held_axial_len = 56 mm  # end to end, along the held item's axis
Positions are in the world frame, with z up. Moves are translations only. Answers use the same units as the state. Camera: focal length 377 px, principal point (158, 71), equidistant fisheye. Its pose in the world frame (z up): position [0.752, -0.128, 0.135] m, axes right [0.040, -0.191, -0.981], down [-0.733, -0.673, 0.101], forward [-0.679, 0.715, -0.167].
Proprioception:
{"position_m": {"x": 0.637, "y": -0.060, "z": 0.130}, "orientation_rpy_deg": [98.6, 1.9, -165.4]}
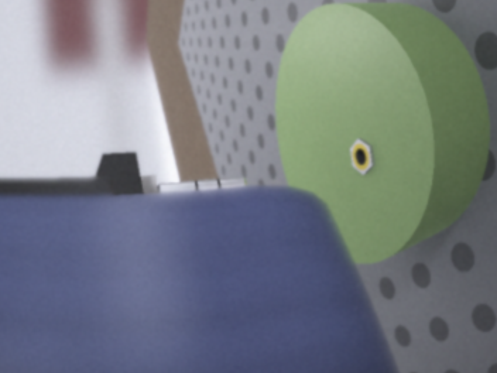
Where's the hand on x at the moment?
0.637 m
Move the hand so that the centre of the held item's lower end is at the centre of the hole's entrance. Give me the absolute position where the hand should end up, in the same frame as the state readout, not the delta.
{"x": 0.637, "y": -0.060, "z": 0.079}
